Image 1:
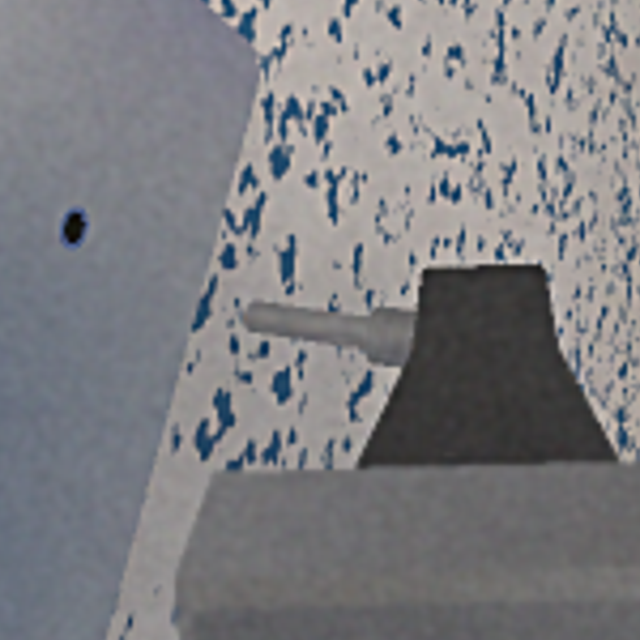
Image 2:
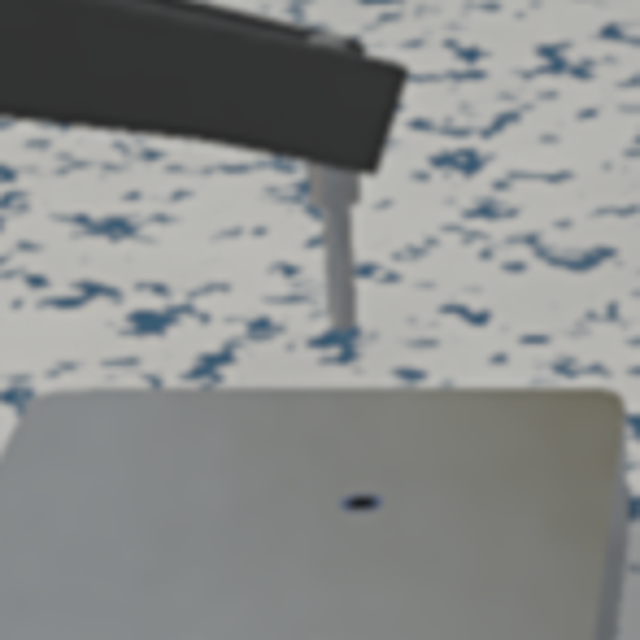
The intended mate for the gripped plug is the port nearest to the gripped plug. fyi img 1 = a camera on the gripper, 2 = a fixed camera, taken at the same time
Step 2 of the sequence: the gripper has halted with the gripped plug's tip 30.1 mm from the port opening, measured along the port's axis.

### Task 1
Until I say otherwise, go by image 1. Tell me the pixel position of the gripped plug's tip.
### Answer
x=249, y=315
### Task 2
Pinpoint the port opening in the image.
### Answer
x=74, y=228
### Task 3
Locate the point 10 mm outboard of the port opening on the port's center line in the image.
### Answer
x=135, y=235
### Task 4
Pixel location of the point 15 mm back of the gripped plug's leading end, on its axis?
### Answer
x=355, y=331
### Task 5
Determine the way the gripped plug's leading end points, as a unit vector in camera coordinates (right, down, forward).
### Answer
[-0.93, -0.06, 0.37]
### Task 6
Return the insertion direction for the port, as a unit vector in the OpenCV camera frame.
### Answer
[-0.93, -0.06, 0.37]
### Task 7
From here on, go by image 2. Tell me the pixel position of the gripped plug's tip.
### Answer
x=343, y=326
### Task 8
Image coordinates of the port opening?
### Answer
x=361, y=503
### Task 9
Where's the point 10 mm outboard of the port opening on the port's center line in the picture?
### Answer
x=357, y=437
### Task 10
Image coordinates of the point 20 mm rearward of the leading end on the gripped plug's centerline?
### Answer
x=335, y=186
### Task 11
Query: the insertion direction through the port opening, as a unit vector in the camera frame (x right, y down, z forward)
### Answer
[0.02, 0.94, 0.35]
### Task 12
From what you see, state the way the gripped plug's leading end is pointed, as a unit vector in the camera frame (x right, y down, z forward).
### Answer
[0.02, 0.94, 0.35]
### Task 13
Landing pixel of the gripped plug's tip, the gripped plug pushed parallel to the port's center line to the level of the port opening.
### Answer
x=355, y=528
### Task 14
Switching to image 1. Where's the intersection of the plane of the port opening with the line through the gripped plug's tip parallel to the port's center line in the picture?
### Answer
x=56, y=287
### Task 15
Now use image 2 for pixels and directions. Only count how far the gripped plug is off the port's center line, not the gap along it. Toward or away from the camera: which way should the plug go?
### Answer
Away from the camera
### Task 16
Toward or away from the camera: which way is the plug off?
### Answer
Toward the camera
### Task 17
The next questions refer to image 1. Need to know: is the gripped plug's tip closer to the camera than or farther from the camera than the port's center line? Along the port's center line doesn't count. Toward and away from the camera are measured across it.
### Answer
closer
